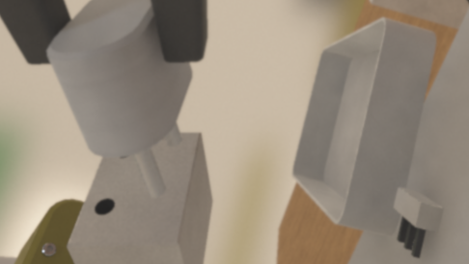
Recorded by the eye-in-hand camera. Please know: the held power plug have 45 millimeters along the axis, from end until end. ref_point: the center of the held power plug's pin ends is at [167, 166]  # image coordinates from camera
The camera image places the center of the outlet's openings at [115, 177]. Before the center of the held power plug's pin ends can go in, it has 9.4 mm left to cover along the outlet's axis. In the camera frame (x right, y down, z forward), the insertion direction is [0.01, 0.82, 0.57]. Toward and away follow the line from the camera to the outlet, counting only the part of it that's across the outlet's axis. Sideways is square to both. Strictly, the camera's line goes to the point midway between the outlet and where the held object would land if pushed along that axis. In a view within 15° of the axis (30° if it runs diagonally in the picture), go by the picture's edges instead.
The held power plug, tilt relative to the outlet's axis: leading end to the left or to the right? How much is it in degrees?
right, 5 deg
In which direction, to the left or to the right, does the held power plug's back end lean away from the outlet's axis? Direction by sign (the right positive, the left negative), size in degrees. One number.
-5
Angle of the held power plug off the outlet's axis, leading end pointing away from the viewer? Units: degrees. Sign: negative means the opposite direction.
-12
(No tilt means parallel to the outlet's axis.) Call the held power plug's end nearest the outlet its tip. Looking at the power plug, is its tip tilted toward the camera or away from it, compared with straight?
toward
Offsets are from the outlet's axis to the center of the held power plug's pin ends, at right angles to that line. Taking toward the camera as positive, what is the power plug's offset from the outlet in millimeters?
11.0 mm
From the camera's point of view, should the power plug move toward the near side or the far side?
Toward the far side.
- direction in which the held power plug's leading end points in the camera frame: [0.17, 0.88, 0.44]
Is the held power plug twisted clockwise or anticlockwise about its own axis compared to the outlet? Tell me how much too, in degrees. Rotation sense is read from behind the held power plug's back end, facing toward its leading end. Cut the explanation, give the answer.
0 deg
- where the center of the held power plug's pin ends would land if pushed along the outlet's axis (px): [172, 189]
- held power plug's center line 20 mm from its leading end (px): [144, 103]
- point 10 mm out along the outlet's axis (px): [107, 152]
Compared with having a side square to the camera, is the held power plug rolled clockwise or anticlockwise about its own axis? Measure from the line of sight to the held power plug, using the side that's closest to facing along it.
clockwise
